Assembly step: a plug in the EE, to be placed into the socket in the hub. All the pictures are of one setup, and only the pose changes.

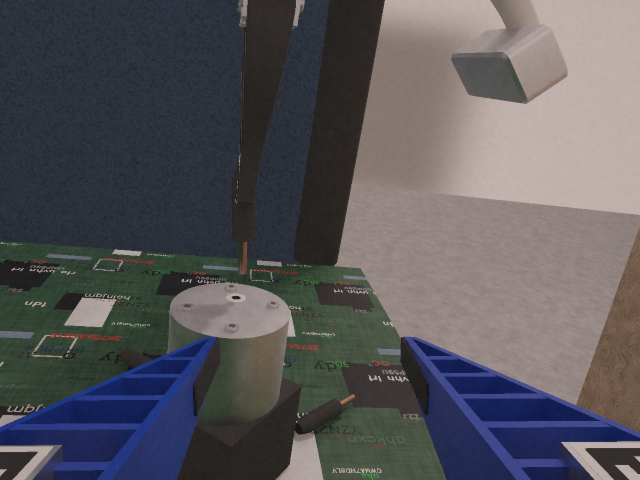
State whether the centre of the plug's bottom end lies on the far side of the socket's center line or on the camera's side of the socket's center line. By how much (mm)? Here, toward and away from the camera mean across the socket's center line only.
1.6 mm to the camera's side
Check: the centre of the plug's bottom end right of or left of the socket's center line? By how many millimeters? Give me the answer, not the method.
1.9 mm right
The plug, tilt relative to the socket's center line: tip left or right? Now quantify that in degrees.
4° right
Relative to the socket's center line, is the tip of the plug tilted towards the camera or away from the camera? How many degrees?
0°

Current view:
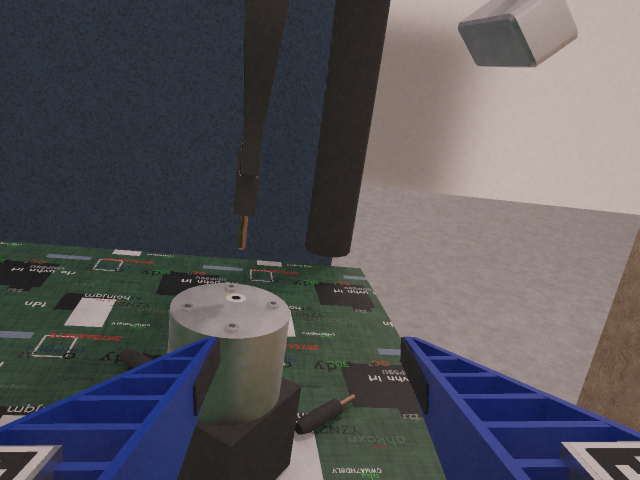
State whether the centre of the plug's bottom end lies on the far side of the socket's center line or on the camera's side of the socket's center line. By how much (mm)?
0.0 mm
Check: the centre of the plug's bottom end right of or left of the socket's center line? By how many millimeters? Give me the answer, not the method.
0.0 mm
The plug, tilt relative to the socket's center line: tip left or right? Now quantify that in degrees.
0°
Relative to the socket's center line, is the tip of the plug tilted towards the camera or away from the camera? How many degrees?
0°

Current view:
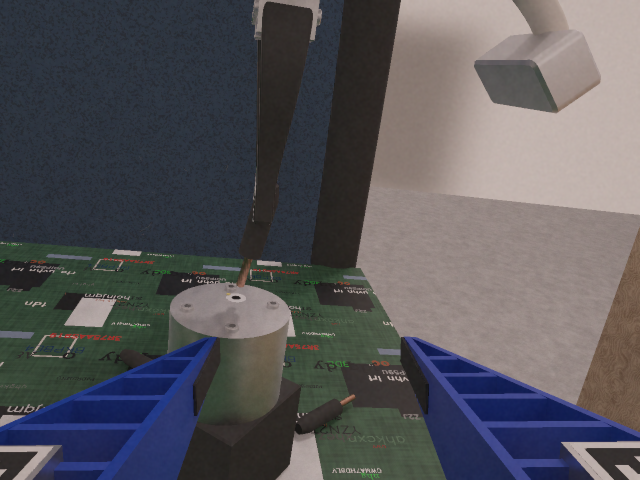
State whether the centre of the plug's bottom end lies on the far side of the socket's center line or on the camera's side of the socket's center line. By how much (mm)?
8.0 mm to the camera's side
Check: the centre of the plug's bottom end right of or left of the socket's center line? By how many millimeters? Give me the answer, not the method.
1.2 mm right
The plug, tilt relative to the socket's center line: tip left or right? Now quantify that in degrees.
10° left
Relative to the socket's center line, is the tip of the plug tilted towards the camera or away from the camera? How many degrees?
6° away

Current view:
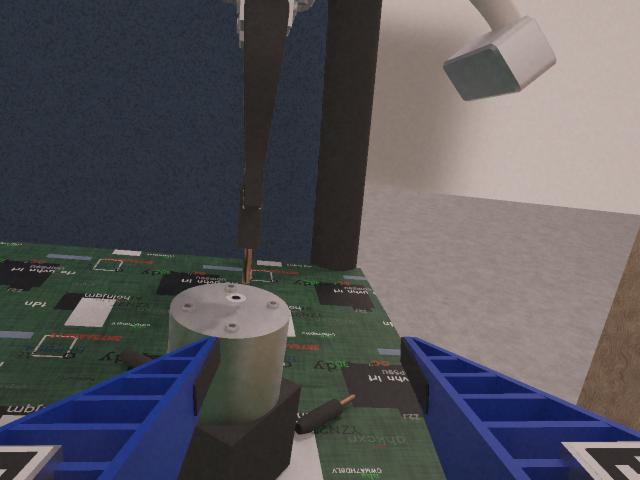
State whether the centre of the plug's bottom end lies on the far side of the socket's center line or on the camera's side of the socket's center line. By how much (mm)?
6.2 mm to the camera's side
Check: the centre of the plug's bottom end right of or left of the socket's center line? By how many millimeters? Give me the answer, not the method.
3.9 mm right
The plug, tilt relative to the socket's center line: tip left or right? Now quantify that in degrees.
2° right
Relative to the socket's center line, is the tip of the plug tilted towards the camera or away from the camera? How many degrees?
9° towards
